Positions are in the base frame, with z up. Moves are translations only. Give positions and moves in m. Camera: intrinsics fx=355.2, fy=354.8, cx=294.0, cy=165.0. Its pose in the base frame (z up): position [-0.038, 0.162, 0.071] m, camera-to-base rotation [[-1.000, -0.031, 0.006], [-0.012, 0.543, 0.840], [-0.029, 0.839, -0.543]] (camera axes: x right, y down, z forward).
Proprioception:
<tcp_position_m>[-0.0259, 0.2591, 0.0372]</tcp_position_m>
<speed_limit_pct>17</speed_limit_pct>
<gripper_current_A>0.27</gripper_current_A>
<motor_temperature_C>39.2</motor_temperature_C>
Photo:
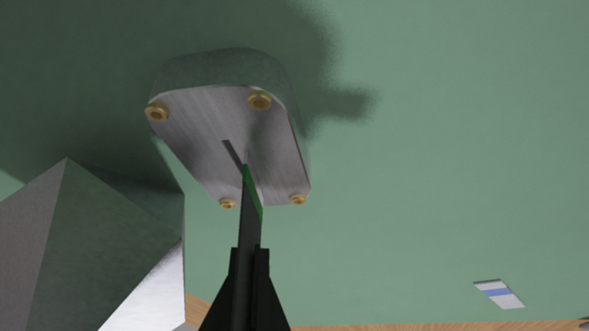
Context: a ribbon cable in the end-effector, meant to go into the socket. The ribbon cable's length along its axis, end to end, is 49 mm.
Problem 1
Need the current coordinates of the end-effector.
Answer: [-0.0259, 0.2591, 0.0372]

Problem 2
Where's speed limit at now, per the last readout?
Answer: 17%

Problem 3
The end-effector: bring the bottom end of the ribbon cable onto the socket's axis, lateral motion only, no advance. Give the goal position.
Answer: [-0.0221, 0.2546, 0.0372]
